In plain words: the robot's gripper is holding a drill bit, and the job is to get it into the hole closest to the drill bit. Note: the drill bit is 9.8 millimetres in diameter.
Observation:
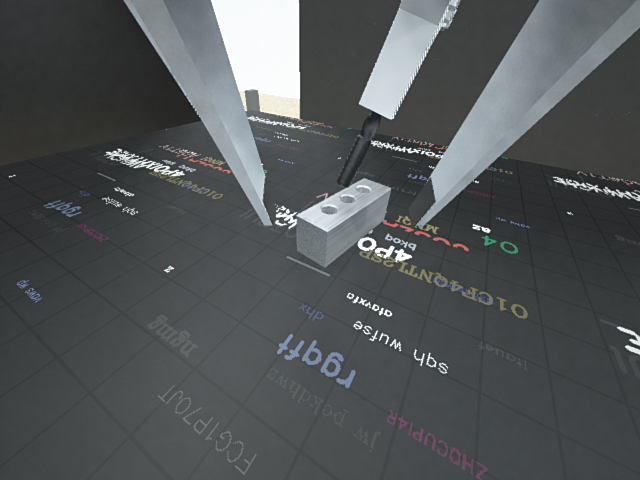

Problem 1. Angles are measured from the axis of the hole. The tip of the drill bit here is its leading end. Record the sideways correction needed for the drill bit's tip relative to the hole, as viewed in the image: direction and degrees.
Right, 19°
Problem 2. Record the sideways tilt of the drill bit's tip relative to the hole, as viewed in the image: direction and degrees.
Left, 19°
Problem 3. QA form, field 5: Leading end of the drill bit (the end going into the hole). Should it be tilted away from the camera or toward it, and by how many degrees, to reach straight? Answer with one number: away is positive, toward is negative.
6°
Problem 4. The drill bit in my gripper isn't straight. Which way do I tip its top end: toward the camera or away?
Toward the camera.
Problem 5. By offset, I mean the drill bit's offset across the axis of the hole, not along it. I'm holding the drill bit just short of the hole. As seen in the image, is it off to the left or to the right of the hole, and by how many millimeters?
To the left, 5 mm
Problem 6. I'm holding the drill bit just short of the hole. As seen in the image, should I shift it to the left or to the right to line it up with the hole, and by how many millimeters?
To the right, 5 mm
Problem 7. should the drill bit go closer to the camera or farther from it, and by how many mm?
farther from the camera, 3 mm
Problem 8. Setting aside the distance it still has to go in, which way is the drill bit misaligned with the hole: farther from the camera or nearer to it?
Nearer
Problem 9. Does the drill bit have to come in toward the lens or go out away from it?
out
